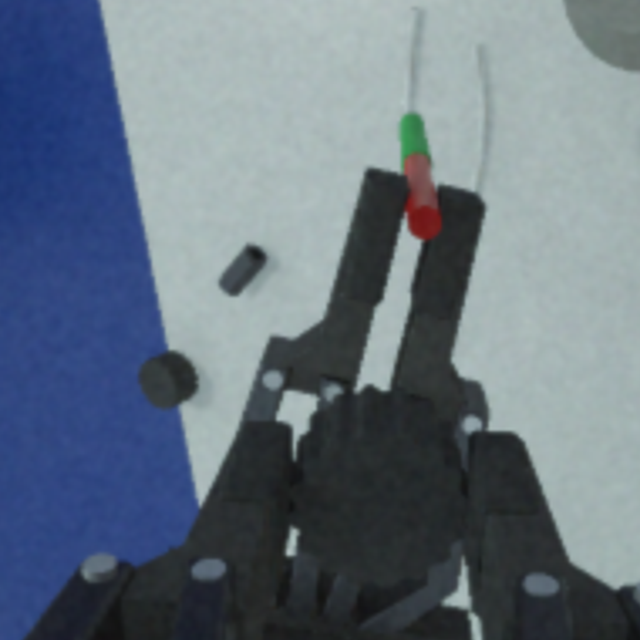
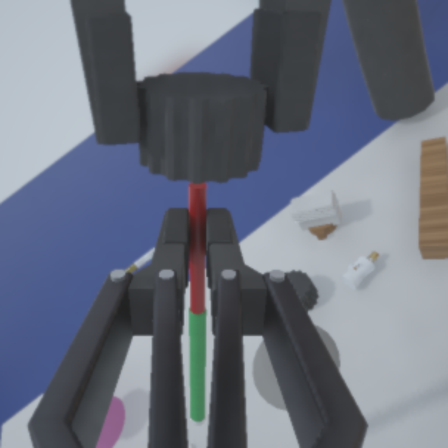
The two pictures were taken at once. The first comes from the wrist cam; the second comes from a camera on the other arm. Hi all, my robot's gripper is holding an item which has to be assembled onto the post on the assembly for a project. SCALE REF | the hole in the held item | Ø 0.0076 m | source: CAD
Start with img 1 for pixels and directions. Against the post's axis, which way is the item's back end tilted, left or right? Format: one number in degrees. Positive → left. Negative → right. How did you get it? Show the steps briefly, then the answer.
Leading end at (377, 459)
10 mm back along its center line: (378, 484)
If it were straight, that would be at (376, 484)
The difference has a component of 1.3 px right
At about 5.23 px/mm, that's 1.3 / 5.23 = 0.2 mm
Its back end leans asin(0.2 / 10) = 1° that way, so its leading end points left
Answer: -1
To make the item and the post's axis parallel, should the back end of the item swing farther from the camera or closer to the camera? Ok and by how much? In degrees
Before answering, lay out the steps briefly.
Leading end at (377, 459)
10 mm back along its center line: (378, 484)
If it were straight, that would be at (376, 484)
The difference has a component of 0.4 px farther from the camera
At about 4.56 px/mm, that's 0.4 / 4.56 = 0.1 mm
Its back end leans asin(0.1 / 10) = 1° that way, so its leading end points closer to the camera
Answer: Closer, 1°
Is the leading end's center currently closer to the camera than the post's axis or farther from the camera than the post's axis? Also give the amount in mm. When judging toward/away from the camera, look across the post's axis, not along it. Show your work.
Img 1: leading end at (377, 459), post at (424, 223)
Img 2: leading end at (199, 157), post at (197, 184)
Let g be the gap along the axis, d the offset away from img 1's camera, and s the offset to the right in img 1
s ≈ -10.6 mm
In img 1 it looks 44.9 mm out along the axis: 0.24 g + 0.97 d + 0.11 s = 44.9
In img 2 it looks 7.4 mm out along the axis: 0.9 g - 0.42 d + 0.11 s = 7.4
Solving: g = 28.4 mm, d = 40.5 mm
Answer: Farther, 40.5 mm
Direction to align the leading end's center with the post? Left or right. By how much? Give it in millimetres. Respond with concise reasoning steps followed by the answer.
Leading end at (377, 459), post at (424, 223)
Gap along the axis ≈ 28.4 mm
Pushed straight on, it lands at (379, 400)
Its miss has a component of 48.3 px left
Scale that way ≈ 4.55 px/mm
Offset = 48.3 / 4.55 = 10.6 mm
Answer: Right, 10.6 mm
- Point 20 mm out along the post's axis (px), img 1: (427, 248)
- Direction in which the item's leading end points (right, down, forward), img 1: [0.01, -0.43, 0.90]
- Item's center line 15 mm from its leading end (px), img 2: (201, 103)
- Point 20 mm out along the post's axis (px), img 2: (197, 137)
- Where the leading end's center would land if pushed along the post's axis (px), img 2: (199, 243)
